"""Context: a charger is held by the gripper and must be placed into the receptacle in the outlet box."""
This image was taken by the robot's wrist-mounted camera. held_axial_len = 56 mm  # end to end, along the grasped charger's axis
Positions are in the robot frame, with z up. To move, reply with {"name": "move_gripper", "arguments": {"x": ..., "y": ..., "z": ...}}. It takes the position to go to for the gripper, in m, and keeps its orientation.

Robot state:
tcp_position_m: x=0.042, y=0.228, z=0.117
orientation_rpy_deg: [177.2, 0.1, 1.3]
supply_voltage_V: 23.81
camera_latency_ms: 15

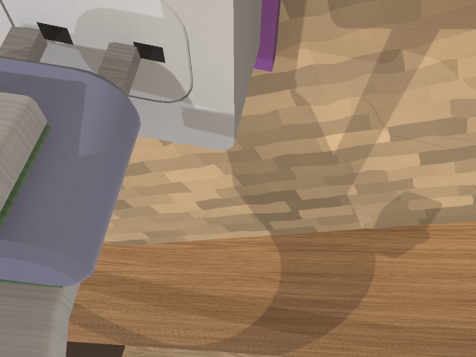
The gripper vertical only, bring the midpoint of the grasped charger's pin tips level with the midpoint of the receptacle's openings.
{"name": "move_gripper", "arguments": {"x": 0.042, "y": 0.228, "z": 0.116}}

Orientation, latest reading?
[177.2, 0.1, 1.3]
